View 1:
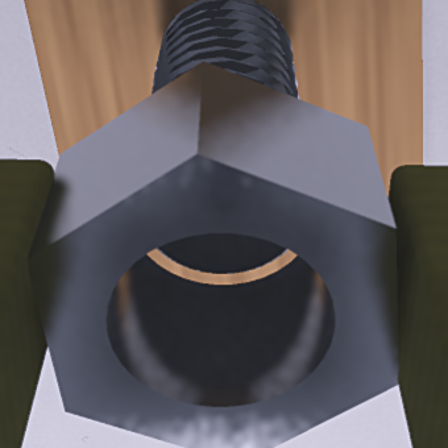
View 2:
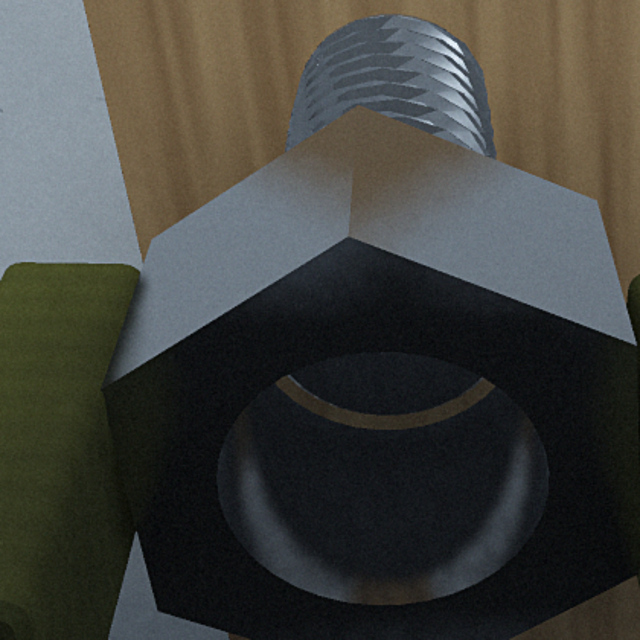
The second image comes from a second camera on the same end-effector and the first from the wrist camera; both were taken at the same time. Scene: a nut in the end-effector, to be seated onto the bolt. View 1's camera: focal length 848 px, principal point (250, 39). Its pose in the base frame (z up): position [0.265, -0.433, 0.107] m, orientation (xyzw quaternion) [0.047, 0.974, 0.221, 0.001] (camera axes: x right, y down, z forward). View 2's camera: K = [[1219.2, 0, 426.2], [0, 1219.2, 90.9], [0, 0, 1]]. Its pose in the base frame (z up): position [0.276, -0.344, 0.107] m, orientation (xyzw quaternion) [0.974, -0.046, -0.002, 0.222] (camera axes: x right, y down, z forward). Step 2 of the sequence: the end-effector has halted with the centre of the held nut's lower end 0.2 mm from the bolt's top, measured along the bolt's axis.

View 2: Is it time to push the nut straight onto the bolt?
Yes. It's lined up and straight, so slide it straight on.
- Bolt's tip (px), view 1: (223, 208)
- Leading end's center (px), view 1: (222, 210)
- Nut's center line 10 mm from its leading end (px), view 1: (221, 290)
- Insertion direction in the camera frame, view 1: [-0.02, -0.43, 0.90]
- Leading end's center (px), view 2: (387, 322)
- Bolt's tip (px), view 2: (387, 320)
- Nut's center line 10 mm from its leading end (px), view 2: (384, 436)
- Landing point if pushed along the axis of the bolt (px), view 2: (387, 320)
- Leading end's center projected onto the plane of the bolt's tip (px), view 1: (223, 209)
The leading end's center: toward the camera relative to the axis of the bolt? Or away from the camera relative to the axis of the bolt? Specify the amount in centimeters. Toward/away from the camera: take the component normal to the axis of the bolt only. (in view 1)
0.00 cm
